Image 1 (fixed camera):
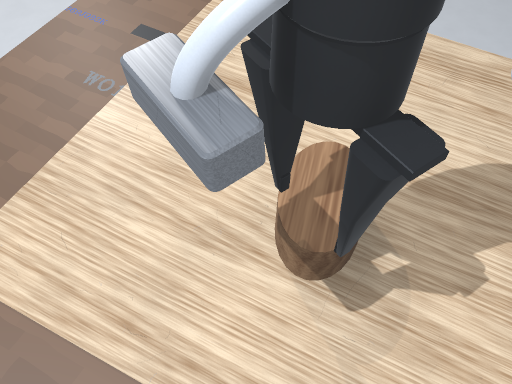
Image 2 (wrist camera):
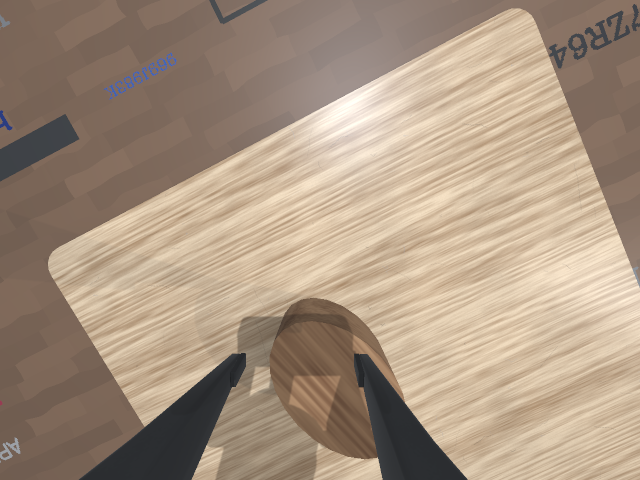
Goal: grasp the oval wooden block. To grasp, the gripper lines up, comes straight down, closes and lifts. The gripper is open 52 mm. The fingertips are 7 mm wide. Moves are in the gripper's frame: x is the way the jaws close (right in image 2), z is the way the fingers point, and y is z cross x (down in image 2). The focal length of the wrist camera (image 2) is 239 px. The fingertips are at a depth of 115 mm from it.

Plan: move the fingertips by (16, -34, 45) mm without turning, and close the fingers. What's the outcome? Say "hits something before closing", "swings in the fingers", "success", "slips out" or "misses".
misses

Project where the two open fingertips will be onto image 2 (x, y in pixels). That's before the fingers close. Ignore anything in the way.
(290, 269) and (369, 269)

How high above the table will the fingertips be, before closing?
15 mm

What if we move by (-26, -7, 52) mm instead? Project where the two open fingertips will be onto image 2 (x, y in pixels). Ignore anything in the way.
(232, 305) and (306, 305)

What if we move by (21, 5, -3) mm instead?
(288, 374) and (399, 374)

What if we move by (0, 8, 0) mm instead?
(246, 375) and (353, 376)

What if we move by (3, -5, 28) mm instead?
(265, 323) and (352, 323)

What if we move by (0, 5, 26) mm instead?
(259, 341) and (347, 341)

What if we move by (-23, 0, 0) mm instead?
(199, 359) and (306, 359)
